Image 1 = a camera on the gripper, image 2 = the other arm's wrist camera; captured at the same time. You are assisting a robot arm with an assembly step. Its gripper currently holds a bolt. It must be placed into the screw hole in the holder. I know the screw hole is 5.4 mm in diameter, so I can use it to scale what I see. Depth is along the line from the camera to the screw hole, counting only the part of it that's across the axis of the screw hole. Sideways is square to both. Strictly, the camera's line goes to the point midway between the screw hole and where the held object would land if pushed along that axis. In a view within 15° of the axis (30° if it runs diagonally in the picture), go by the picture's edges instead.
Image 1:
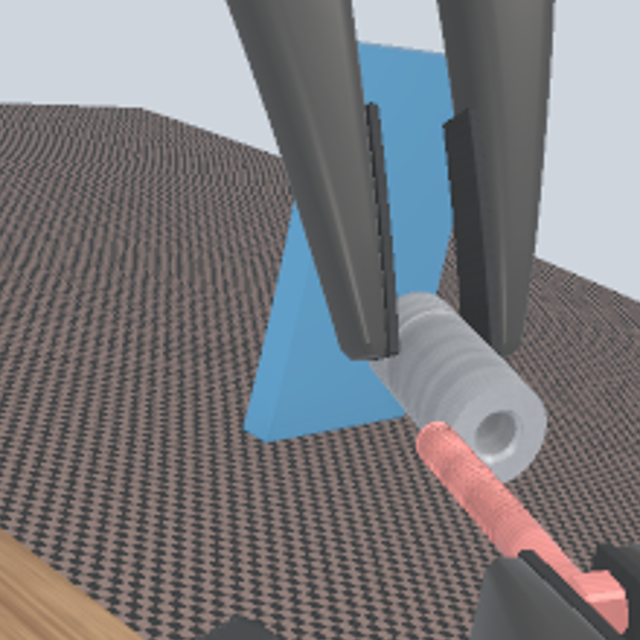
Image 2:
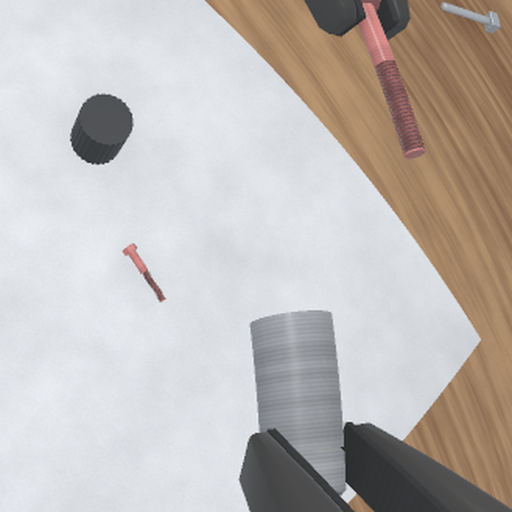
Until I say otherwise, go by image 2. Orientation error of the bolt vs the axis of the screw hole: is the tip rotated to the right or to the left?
right
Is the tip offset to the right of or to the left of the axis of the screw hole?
right
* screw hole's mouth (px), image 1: (498, 436)
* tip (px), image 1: (433, 439)
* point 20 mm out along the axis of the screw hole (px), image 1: (579, 533)
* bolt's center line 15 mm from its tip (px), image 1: (512, 529)
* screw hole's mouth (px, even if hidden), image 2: (290, 319)
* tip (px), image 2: (415, 154)
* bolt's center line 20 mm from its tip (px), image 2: (375, 40)
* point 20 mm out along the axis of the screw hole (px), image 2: (270, 191)
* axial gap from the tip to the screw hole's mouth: 22.8 mm
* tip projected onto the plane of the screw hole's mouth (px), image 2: (445, 300)
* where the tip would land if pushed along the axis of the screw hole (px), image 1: (345, 332)
